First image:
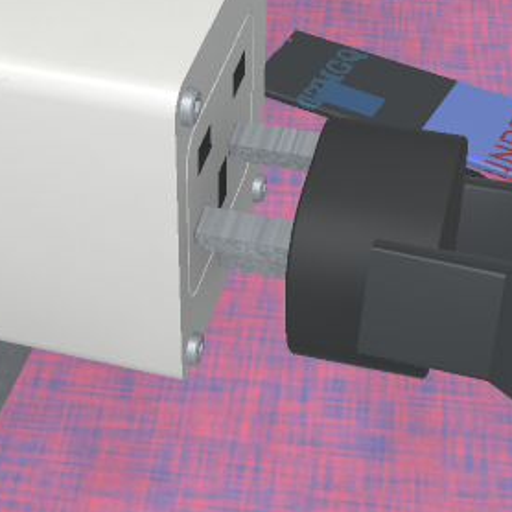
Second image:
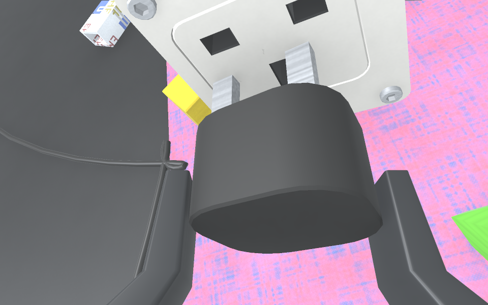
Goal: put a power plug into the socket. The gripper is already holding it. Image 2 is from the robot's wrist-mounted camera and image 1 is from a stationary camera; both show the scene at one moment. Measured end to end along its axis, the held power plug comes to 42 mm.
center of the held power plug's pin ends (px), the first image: (218,218)
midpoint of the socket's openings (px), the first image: (222,153)
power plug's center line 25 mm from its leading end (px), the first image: (353,241)
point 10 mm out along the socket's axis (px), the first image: (276,162)
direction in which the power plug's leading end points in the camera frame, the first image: [-0.96, -0.17, 0.23]
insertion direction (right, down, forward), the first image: [-0.96, -0.18, 0.22]
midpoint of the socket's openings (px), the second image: (275,53)
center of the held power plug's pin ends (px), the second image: (276,87)
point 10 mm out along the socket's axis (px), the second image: (278,83)
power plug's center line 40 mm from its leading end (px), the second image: (285,221)
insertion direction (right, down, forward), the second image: [-0.01, -0.86, 0.50]
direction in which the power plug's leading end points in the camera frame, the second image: [0.00, -0.85, 0.52]
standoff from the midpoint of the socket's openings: 0.4 mm
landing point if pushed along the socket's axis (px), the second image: (276,86)
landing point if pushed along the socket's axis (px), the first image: (216,217)

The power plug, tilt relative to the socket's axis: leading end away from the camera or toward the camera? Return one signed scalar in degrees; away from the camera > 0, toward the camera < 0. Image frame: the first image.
1

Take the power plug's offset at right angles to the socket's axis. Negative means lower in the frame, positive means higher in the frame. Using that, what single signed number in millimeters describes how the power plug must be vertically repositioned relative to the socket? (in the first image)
+11.6 mm

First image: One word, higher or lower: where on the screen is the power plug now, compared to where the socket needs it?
lower

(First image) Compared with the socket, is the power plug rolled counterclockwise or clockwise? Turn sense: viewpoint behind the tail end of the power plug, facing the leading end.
counterclockwise

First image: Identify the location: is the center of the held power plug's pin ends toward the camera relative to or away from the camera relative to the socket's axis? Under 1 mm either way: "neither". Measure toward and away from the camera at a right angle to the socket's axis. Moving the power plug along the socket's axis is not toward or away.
away

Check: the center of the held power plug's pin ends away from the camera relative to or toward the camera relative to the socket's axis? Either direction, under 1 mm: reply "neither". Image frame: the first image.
away
